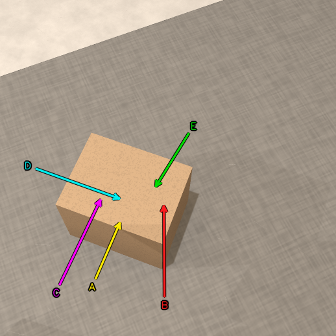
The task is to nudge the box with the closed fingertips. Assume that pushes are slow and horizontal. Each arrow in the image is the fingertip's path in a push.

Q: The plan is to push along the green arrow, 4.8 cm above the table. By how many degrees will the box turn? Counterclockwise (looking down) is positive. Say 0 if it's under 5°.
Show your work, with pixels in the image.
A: The push goes from (188, 133) to (155, 186).
In the image, it goes mostly down.
The center of mass is at (127, 202). Projected to the push's height, it's at (126, 193).
The push's line passes right of the center of mass.
Pushing down, right of the center of mass, turns it clockwise.
Answer: -14
